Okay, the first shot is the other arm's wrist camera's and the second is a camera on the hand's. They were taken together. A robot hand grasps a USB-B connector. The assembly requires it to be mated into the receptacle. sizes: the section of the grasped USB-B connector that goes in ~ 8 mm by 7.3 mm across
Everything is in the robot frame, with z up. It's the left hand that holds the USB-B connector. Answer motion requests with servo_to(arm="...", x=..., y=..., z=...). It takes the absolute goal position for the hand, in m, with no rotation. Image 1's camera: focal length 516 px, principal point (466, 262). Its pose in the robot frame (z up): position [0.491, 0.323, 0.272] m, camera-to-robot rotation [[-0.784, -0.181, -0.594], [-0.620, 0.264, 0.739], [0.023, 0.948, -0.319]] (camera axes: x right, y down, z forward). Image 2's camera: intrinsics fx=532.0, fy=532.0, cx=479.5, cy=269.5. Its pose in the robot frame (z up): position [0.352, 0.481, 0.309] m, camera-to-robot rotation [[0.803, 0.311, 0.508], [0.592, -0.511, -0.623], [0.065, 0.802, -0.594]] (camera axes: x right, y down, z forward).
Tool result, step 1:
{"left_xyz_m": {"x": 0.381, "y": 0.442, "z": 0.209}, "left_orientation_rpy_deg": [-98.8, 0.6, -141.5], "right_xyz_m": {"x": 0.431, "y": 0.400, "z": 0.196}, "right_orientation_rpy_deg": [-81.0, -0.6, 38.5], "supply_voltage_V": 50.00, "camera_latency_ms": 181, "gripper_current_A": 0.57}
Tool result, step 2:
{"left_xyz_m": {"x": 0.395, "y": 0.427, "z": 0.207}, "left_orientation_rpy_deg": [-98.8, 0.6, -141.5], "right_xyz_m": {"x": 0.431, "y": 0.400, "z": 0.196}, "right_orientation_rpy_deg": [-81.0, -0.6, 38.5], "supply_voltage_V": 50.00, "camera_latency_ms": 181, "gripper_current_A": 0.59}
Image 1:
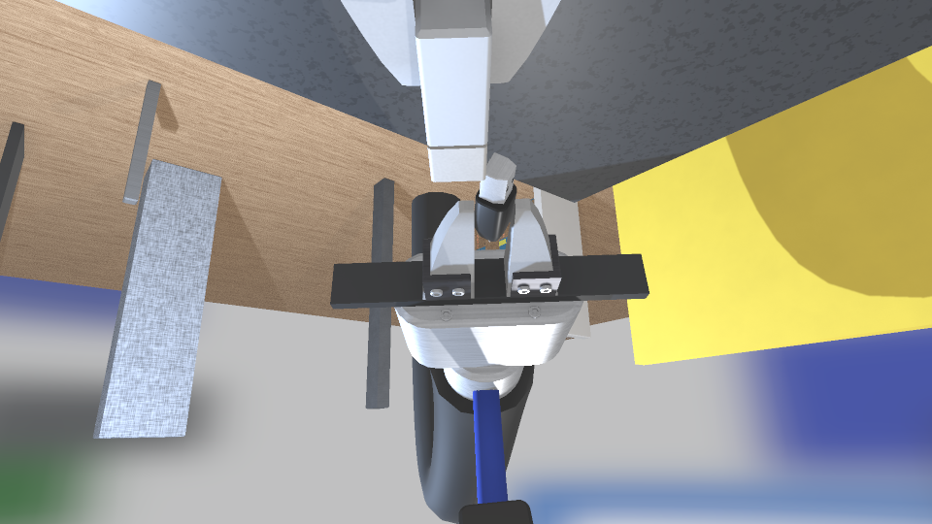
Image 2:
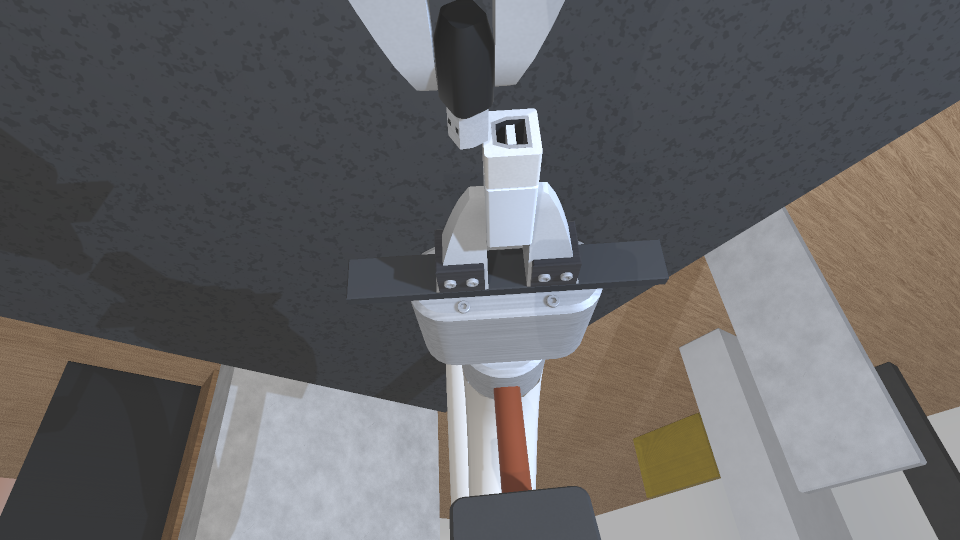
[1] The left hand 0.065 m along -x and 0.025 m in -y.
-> servo_to(arm="left", x=0.330, y=0.402, z=0.207)

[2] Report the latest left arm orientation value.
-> [-98.8, 0.6, -141.5]

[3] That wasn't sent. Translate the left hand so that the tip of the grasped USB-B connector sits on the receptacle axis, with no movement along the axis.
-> servo_to(arm="left", x=0.404, y=0.434, z=0.205)
